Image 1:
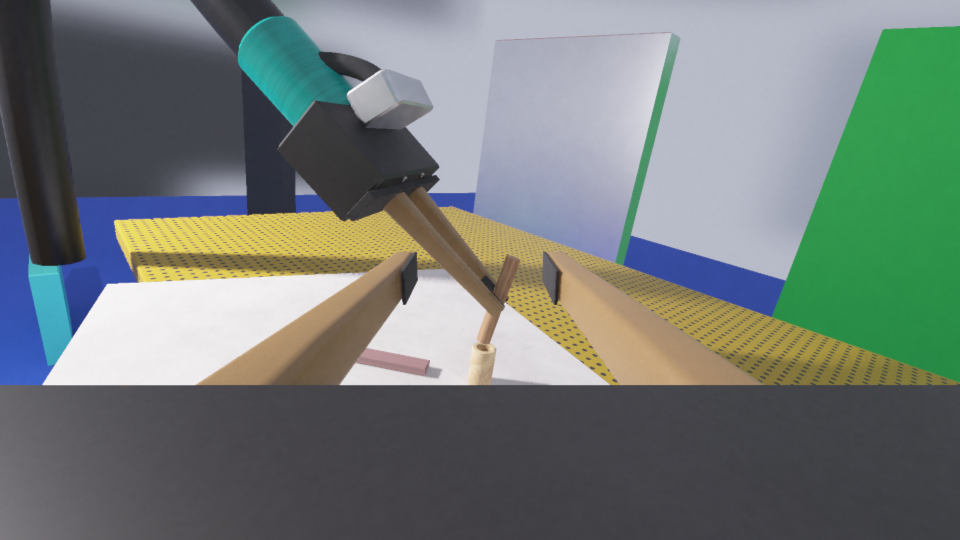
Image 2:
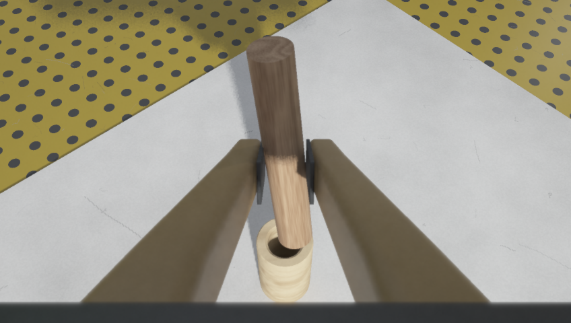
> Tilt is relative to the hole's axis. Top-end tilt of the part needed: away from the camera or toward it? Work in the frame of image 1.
The top end needs tilting 4° toward the camera.
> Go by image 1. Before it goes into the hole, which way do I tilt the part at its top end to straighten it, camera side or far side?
Camera side
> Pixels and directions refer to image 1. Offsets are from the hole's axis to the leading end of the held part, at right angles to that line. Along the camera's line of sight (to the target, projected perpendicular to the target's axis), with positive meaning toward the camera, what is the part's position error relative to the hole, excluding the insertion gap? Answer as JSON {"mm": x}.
{"mm": 3.1}
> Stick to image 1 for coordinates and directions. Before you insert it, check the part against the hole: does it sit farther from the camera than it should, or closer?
Closer
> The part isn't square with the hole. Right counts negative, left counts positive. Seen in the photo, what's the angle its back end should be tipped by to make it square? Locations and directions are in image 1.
11°
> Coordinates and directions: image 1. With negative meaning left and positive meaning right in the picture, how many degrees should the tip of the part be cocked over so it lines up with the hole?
11°
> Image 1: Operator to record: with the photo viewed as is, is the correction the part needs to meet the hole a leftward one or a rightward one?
Rightward
